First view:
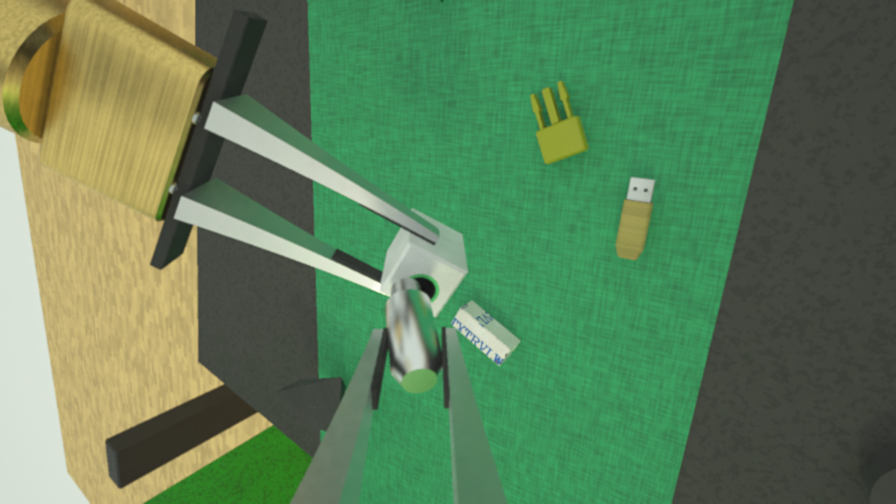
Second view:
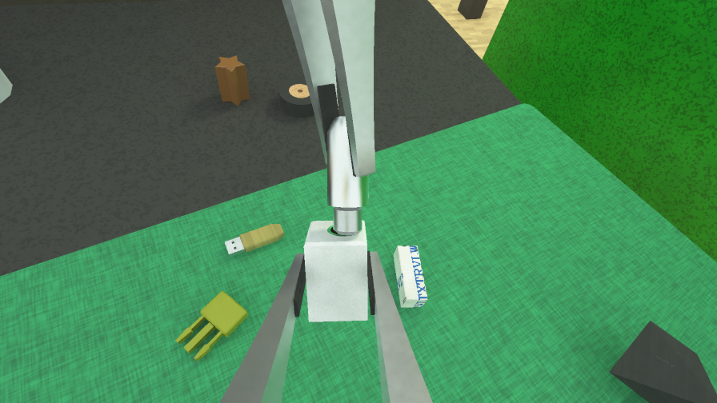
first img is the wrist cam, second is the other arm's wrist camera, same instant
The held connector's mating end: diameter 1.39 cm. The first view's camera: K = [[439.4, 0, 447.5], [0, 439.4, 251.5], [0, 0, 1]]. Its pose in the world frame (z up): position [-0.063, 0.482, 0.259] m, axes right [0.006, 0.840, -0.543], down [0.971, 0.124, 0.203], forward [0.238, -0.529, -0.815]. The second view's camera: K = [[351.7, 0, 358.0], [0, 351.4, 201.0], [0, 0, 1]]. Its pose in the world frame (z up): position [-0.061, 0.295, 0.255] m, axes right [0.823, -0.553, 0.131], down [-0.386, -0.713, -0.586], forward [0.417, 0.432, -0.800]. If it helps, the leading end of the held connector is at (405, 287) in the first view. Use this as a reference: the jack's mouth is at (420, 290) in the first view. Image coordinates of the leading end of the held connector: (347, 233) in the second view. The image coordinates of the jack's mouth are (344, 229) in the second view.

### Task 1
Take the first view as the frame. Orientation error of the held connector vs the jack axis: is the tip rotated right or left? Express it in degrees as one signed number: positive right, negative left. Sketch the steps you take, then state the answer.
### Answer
Tip at (405, 287)
50 mm back along its center line: (417, 371)
If it were straight, that would be at (398, 360)
The difference has a component of 20.6 px right
At about 2.76 px/mm, that's 20.6 / 2.76 = 7.5 mm
Its rear end leans asin(7.5 / 50) = 9° that way, so its tip points left
=> -9
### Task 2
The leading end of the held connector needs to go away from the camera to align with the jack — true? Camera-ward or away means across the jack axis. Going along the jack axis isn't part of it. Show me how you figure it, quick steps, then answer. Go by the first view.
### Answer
The first view: tip at (405, 287), jack at (420, 290)
The second view: tip at (347, 233), jack at (344, 229)
Let g be the gap along the axis, d the offset away from the first view's camera, and s the offset to the right in the first view
s ≈ -7.2 mm
In the first view it looks -1.0 mm out along the axis: 0.53 g + 0.85 d + 0.03 s = -1.0
In the second view it looks -1.8 mm out along the axis: 0.93 g + 0.15 d + 0.35 s = -1.8
Solving: g = 1.0 mm, d = -1.6 mm
=> yes
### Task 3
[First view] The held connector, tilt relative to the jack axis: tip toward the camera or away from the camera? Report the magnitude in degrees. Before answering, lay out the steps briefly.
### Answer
If it were straight, the held connector would be seen about 32° from end-on
It's seen about 38° from end-on
Its rear end leans 38 - 32 = 6° away from the camera, so its tip points toward the camera
=> toward, 6°
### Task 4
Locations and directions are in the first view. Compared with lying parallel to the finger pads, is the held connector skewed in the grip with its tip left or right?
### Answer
left
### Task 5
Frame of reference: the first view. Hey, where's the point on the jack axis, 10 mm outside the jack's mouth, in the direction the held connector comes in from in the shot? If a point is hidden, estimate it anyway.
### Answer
(420, 302)
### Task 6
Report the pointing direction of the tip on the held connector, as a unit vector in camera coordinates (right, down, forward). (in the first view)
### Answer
[-0.17, -0.55, 0.82]
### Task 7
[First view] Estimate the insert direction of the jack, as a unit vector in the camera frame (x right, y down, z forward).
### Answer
[-0.03, -0.45, 0.89]
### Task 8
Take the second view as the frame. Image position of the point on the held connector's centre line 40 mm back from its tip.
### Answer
(348, 149)
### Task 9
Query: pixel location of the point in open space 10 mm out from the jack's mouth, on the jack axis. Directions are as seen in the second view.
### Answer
(344, 210)
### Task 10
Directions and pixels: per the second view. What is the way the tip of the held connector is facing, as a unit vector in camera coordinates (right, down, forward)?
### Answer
[-0.01, 0.99, 0.13]
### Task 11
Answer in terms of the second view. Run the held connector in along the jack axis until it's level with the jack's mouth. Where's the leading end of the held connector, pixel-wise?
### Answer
(347, 234)
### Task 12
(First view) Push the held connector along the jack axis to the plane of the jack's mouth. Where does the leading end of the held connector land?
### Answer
(405, 286)
